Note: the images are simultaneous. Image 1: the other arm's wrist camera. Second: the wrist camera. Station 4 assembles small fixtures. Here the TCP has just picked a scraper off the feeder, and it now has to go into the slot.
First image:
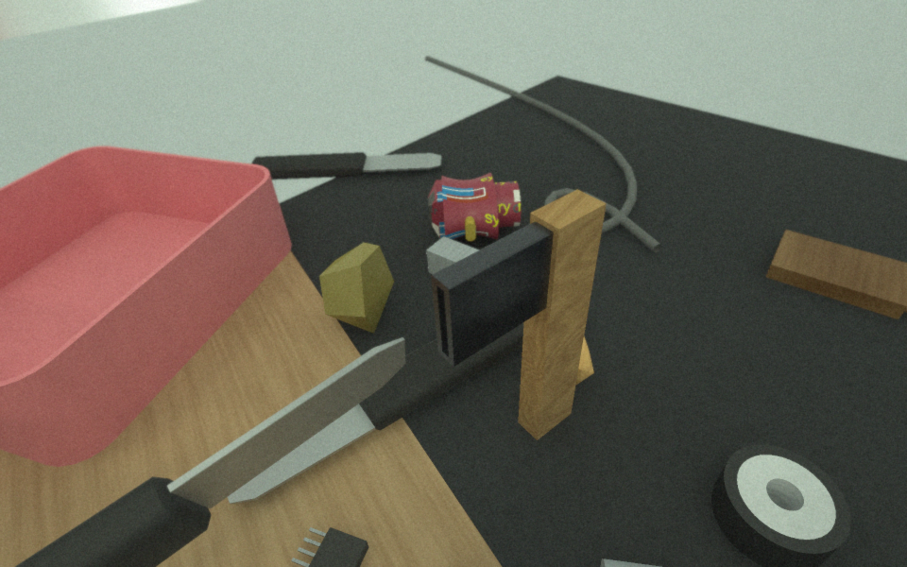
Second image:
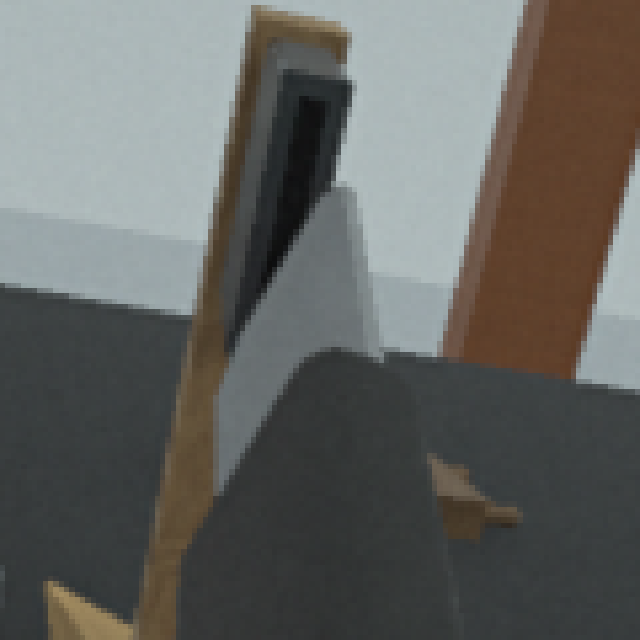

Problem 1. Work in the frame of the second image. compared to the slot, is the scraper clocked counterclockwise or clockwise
clockwise

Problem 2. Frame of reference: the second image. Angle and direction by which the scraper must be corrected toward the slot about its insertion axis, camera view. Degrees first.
18.6° counterclockwise

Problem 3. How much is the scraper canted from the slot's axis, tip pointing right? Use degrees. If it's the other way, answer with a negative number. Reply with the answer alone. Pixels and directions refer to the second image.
1.3

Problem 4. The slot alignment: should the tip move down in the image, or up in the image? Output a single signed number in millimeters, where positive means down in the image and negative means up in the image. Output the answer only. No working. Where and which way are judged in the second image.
-2.3

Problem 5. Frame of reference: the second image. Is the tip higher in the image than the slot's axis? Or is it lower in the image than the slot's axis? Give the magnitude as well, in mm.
lower, 2.3 mm

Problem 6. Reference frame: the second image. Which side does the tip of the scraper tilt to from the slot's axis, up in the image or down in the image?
up

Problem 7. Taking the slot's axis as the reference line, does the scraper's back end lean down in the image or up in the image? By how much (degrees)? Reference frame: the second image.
down, 6.6 degrees
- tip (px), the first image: (404, 350)
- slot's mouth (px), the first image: (443, 323)
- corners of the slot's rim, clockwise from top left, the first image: (436, 284), (443, 291), (449, 357), (442, 351)
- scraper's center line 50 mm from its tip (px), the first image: (220, 477)
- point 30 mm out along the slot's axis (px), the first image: (342, 381)
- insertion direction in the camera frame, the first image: [0.78, -0.42, 0.46]
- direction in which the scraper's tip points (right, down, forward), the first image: [0.77, -0.51, 0.38]
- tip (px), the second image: (282, 270)
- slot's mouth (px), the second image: (288, 225)
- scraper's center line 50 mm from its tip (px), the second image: (293, 456)
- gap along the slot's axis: 12.3 mm
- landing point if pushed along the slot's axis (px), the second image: (277, 249)
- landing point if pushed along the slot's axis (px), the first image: (442, 328)

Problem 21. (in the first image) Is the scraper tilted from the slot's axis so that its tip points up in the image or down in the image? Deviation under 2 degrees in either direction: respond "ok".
up

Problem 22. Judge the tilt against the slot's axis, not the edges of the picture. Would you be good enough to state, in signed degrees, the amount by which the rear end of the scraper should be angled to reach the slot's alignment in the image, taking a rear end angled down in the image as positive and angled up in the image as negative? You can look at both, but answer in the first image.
-4.3°
